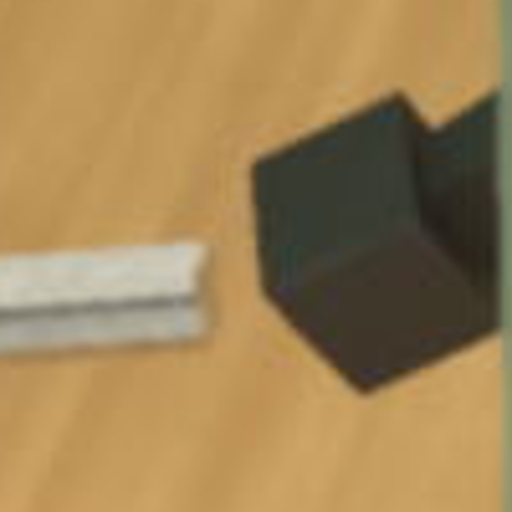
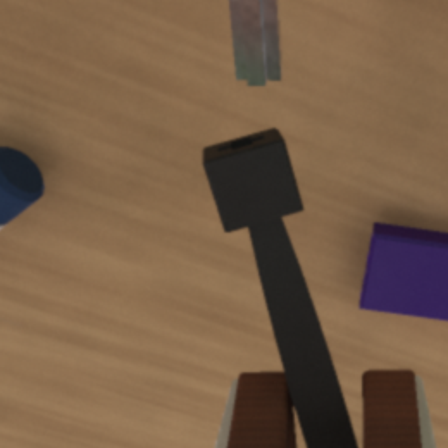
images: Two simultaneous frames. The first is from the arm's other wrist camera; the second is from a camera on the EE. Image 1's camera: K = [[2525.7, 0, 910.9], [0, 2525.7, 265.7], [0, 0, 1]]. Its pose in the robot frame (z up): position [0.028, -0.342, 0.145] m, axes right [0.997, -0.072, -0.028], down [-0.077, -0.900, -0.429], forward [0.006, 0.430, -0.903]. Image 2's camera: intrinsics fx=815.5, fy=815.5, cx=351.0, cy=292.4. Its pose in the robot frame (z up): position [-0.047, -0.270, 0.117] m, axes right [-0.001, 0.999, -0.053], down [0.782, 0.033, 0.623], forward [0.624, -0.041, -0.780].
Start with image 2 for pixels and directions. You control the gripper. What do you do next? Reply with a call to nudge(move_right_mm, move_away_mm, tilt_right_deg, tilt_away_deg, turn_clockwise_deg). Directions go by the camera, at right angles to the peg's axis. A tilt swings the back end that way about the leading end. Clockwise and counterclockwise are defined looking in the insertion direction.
nudge(2.8, 4.3, -12, 18, -15)
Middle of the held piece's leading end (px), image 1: [304, 281]
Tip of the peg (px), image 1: [208, 296]
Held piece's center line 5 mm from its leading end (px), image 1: [393, 239]
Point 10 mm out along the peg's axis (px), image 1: [403, 281]
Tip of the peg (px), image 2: [259, 76]
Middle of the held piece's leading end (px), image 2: [241, 143]
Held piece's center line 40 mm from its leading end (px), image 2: [328, 432]
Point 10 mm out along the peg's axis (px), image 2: [265, 153]
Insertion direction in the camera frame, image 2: [0.00, -0.78, -0.62]
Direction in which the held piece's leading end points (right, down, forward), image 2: [-0.24, -0.90, -0.37]
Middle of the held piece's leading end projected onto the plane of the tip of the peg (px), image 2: [236, 93]
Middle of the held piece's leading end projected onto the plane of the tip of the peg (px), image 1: [180, 291]
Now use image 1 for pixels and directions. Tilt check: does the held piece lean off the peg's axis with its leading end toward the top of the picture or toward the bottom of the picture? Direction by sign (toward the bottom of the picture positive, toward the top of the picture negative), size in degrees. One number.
20.2
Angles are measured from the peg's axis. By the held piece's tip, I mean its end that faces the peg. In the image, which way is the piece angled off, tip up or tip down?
Tip down
